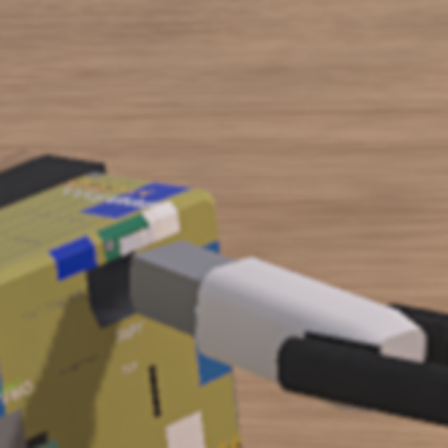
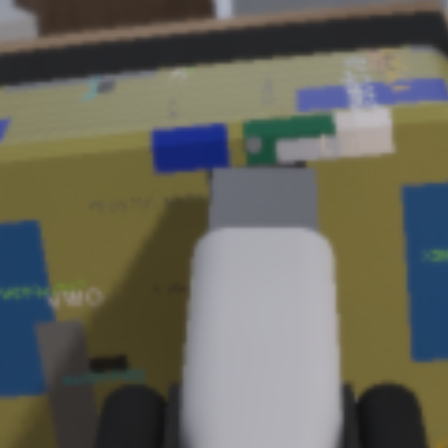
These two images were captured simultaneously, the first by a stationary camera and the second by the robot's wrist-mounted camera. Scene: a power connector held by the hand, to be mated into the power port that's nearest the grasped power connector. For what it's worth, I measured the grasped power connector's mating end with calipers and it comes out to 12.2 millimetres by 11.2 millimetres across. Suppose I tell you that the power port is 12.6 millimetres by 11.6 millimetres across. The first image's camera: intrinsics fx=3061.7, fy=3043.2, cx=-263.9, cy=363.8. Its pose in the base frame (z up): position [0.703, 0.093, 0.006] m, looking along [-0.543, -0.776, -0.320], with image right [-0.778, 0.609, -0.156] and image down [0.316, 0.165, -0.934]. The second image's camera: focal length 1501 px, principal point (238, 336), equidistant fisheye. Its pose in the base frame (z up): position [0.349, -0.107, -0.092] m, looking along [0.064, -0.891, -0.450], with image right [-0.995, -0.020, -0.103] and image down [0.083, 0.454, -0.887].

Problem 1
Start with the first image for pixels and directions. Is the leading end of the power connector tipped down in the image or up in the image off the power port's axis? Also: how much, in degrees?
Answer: up, 8°
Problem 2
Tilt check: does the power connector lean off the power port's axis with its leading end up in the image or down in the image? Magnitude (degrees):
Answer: up, 8°
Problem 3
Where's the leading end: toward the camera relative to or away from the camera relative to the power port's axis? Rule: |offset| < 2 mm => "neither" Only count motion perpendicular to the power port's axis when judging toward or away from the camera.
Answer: neither
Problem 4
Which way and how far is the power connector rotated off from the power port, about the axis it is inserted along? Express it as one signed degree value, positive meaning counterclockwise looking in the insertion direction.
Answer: -5°
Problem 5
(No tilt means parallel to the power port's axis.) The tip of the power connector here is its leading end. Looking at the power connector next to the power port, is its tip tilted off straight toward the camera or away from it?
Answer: Its tip is tilted off toward the camera.
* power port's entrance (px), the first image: (114, 291)
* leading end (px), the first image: (154, 277)
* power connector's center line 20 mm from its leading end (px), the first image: (239, 310)
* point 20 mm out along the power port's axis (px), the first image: (198, 308)
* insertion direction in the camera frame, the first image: [-0.62, -0.16, 0.77]
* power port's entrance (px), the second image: (260, 207)
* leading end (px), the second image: (264, 208)
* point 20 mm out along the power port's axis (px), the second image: (261, 272)
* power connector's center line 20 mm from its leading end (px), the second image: (263, 300)
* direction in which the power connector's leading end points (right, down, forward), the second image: [0.02, -0.57, 0.82]
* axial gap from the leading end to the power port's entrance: 9 mm
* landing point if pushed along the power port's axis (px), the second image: (264, 180)
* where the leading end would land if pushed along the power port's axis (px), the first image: (115, 270)
